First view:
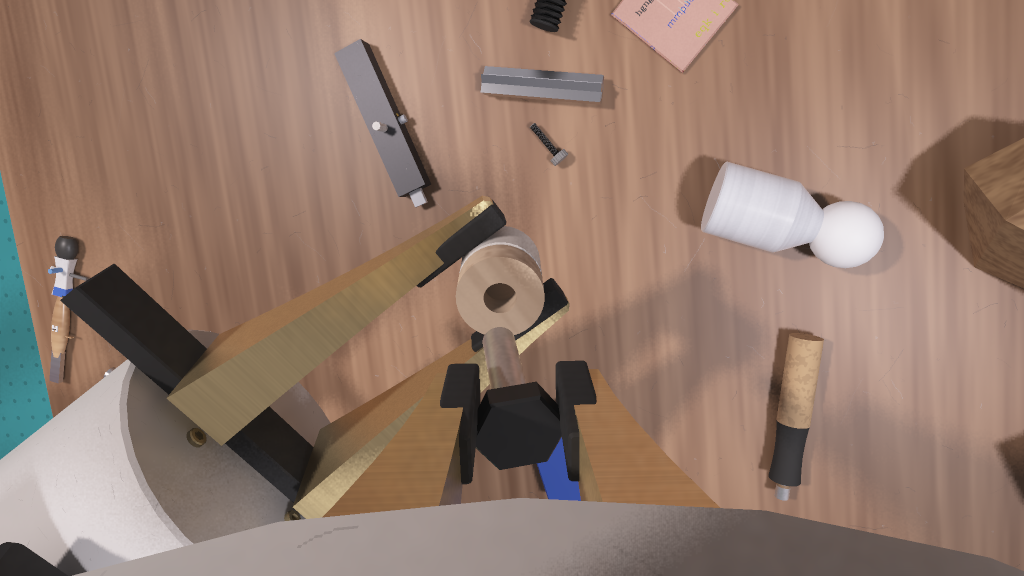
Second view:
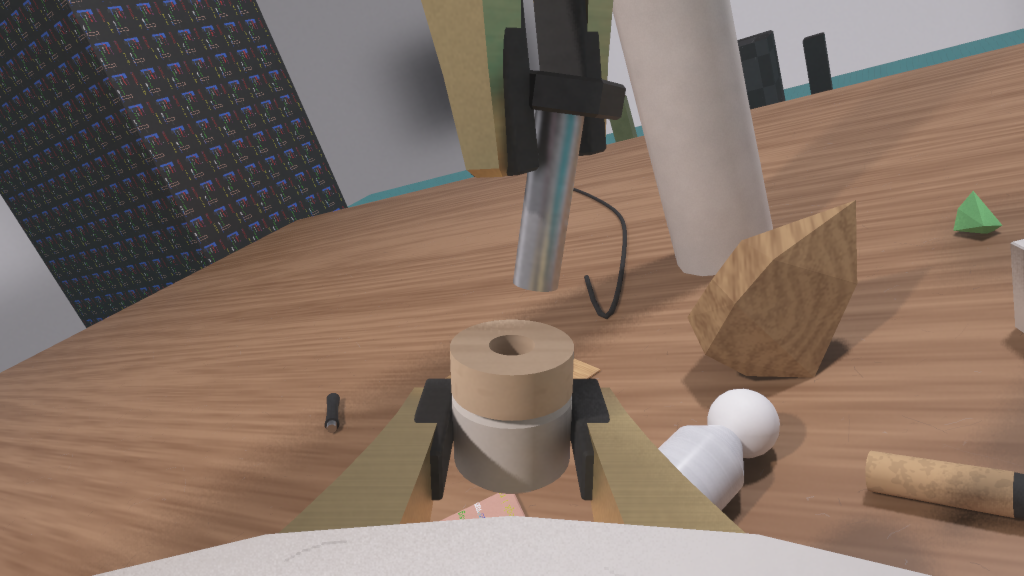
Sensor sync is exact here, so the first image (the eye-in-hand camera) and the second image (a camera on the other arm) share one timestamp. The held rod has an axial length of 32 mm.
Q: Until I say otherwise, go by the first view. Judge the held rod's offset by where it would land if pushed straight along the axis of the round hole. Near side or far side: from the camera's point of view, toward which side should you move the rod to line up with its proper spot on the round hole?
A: Near side

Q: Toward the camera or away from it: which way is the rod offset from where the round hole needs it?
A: Away

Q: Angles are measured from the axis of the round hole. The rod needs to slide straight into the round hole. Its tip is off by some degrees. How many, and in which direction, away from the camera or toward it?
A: 3 degrees, toward the camera.

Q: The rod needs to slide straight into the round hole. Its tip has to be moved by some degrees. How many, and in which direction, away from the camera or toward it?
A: 3 degrees, away from the camera.

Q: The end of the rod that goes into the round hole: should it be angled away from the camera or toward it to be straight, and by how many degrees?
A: Away from the camera, 3°

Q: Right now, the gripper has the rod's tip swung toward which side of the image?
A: Left
